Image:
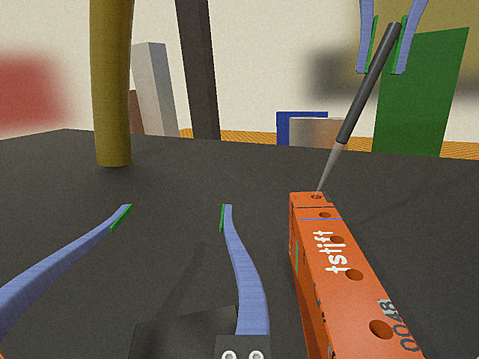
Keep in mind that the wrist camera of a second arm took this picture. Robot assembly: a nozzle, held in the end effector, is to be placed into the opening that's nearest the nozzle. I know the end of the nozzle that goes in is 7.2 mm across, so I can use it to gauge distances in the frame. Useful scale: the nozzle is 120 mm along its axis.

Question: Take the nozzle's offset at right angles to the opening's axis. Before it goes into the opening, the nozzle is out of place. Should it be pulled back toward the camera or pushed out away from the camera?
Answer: Pushed out
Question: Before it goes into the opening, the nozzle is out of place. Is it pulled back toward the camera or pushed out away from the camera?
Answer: Pulled back
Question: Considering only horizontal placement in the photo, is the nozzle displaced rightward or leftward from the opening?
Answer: It's displaced leftward.
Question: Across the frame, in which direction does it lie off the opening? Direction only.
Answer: left
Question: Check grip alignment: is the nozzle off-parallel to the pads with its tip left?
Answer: yes
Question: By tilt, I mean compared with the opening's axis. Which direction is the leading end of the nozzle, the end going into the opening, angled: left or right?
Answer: left
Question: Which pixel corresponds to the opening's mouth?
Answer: (316, 196)
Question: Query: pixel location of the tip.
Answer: (314, 198)
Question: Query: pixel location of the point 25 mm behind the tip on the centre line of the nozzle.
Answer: (328, 168)
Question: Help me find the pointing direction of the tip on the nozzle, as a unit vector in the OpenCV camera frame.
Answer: [-0.29, 0.88, 0.36]
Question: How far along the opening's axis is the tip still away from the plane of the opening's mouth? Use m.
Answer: 0.0006 m
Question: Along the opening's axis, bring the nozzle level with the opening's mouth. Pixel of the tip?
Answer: (314, 198)
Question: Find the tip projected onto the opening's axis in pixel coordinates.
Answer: (316, 196)
